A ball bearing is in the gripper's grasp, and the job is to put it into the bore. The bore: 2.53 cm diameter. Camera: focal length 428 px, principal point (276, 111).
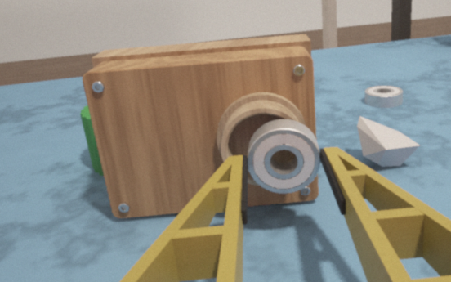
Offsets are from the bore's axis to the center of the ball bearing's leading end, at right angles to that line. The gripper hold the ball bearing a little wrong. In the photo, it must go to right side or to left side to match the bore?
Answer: Left side

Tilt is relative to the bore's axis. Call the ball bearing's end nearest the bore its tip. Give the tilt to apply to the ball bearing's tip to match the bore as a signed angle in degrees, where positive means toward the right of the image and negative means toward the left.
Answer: -3.4°

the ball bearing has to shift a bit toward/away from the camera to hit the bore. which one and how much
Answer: toward, 2 mm
